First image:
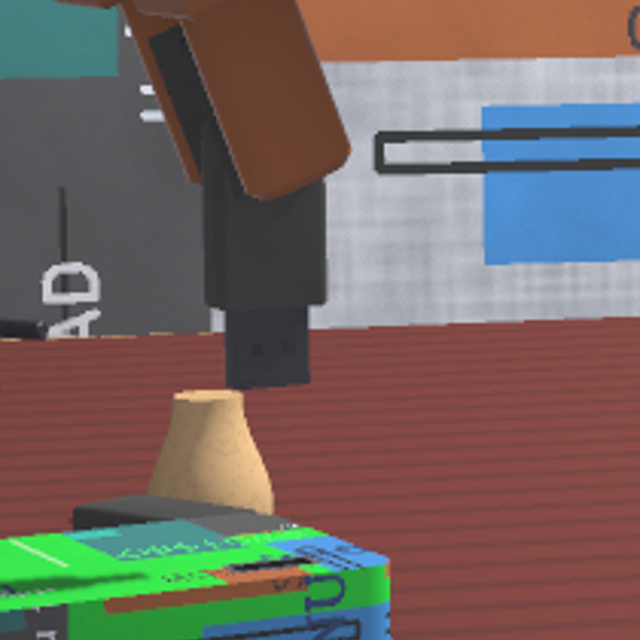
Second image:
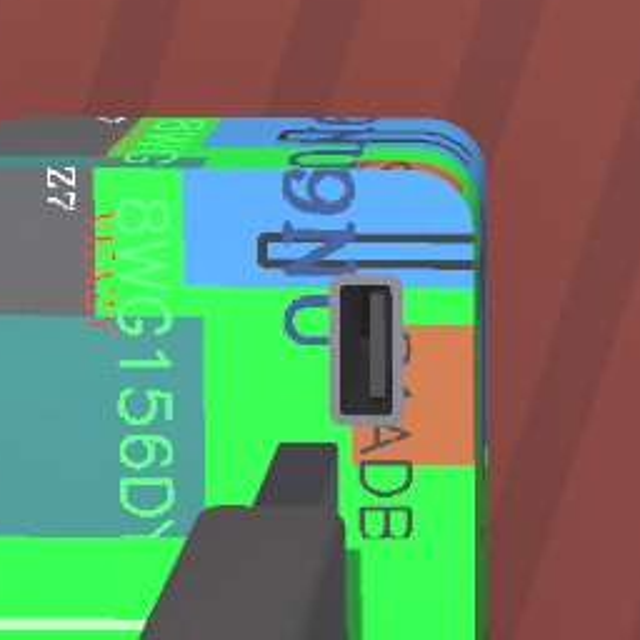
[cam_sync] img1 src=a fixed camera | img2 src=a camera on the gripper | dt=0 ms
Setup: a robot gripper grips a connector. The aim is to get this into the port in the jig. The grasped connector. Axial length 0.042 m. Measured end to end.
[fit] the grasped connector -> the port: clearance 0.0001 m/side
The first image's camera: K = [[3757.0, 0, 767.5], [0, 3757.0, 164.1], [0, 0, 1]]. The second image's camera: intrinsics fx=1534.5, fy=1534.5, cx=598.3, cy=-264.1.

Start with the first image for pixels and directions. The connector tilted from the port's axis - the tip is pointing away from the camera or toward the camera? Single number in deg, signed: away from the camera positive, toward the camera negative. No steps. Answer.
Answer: -1
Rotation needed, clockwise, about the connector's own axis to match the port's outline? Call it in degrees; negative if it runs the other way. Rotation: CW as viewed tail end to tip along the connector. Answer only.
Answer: 0
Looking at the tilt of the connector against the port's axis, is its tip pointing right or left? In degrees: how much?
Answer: 0 deg
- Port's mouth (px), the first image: x=271, y=564
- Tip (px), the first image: x=268, y=385
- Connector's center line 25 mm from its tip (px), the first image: x=264, y=219
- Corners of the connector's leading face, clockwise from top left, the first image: x=224, y=387, x=298, y=380, x=311, y=384, x=236, y=390
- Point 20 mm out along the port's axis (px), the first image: x=269, y=432
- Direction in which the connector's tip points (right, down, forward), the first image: [0.01, 1.00, 0.08]
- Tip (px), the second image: x=309, y=519
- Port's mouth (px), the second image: x=366, y=350
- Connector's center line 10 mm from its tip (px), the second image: x=279, y=603
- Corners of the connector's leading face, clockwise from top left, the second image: x=278, y=440, x=338, y=441, x=339, y=598, x=279, y=597
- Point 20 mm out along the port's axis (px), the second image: x=326, y=467
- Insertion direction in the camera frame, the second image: [0.00, -0.06, 1.00]
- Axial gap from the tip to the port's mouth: 27 mm
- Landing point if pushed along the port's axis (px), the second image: x=366, y=350
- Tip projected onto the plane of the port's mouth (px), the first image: x=271, y=564
